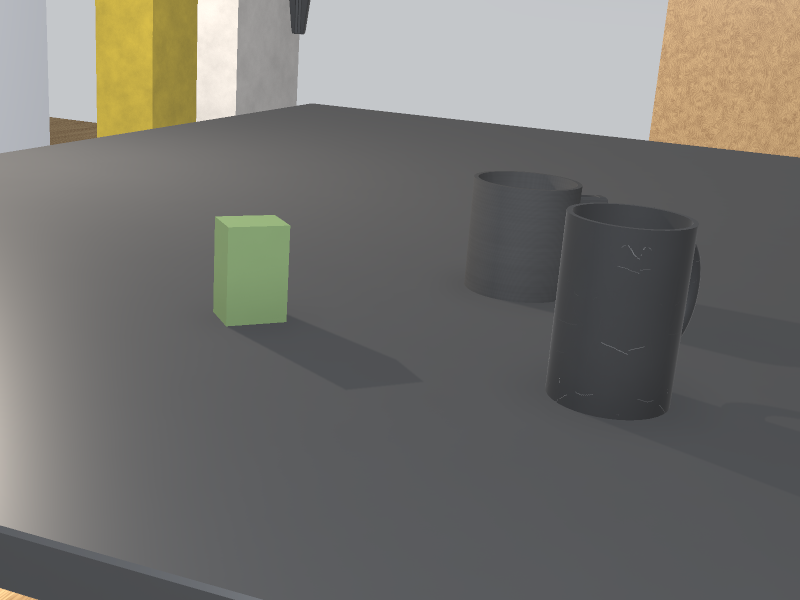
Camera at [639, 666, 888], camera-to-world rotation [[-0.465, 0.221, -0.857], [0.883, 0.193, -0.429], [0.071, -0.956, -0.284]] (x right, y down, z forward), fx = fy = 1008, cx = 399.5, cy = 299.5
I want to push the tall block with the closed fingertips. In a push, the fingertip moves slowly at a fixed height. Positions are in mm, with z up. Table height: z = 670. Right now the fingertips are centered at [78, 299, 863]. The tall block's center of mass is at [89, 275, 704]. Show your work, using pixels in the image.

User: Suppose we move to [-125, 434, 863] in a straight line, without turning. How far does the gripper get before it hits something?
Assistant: Path of the gripper's tip: [298, 33] to [596, 49]
Height above the table: 193 mm to 193 mm
Nothing is in the way.
Answer: All the way
